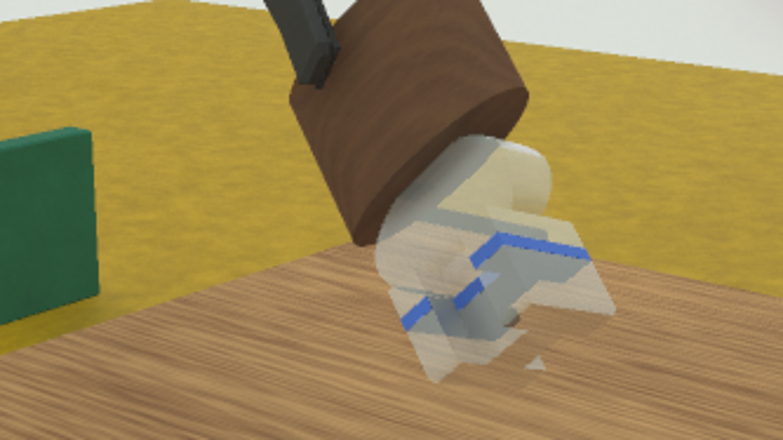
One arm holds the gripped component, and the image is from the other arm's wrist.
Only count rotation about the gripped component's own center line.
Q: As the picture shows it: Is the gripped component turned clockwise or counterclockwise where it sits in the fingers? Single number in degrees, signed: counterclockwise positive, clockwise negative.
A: -22

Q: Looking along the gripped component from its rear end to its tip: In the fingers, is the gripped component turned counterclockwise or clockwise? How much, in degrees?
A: 22° counterclockwise

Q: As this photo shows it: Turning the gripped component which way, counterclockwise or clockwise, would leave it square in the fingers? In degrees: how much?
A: 22° counterclockwise

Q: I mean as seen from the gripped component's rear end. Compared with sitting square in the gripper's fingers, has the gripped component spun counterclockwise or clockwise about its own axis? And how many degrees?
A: 22° counterclockwise
